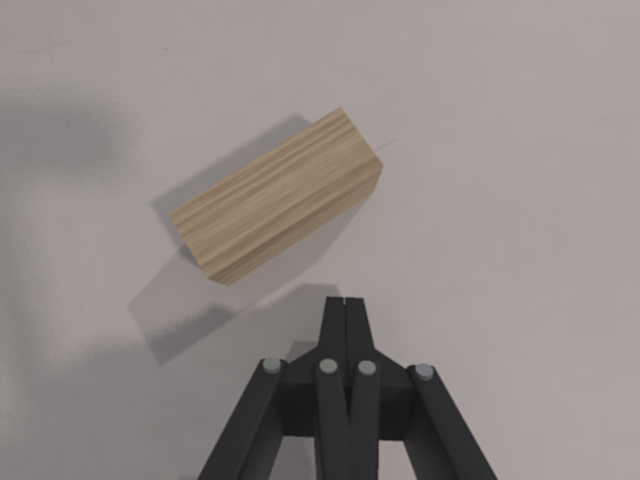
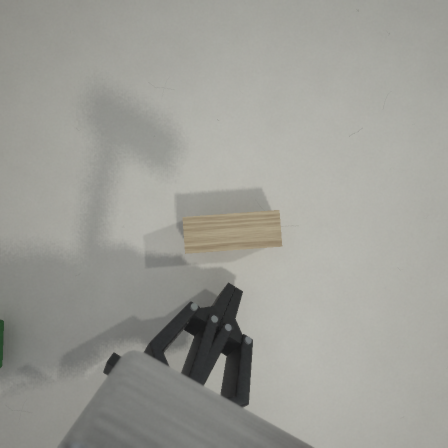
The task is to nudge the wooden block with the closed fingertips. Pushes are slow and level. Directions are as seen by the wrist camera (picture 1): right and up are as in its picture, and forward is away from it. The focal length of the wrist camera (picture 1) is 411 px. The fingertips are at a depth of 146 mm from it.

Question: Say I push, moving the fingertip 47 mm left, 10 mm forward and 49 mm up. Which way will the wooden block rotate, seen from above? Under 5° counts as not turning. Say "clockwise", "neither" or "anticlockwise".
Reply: clockwise

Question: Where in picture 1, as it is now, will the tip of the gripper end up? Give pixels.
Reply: (216, 186)
